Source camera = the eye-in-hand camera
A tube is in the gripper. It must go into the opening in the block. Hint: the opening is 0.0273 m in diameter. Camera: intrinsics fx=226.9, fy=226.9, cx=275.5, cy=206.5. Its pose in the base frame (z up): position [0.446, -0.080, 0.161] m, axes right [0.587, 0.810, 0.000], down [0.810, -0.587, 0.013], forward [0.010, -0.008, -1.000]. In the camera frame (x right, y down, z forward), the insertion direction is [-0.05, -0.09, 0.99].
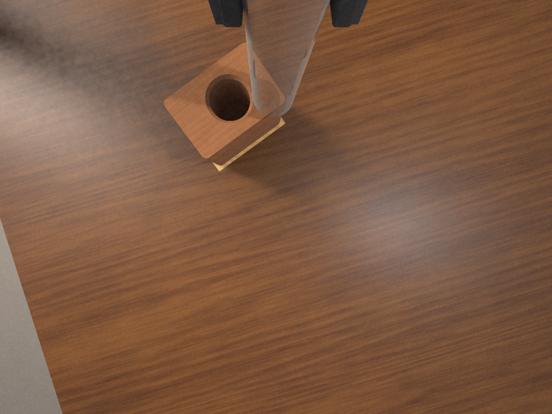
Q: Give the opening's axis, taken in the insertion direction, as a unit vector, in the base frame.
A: [-0.09, 0.00, -1.00]
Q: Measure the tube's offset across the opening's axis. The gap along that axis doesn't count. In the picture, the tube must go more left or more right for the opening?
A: More left
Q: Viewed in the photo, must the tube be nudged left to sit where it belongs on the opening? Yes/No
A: Yes
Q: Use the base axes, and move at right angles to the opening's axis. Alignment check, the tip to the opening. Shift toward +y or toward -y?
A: -y
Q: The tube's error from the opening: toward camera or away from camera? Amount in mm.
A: Toward camera, 5.8 mm.
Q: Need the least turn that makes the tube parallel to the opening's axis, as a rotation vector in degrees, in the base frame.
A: [0, 0, 0]
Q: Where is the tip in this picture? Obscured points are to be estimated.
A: (273, 96)
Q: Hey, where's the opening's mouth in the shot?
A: (229, 98)
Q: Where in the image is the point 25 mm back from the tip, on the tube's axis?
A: (275, 77)
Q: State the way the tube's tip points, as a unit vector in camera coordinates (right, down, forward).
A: [-0.06, -0.09, 0.99]
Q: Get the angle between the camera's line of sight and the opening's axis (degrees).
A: 22°
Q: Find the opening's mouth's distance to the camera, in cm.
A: 16.9 cm
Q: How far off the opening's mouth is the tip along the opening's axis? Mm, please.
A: 10.4 mm
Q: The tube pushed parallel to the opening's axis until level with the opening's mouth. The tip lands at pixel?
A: (272, 102)
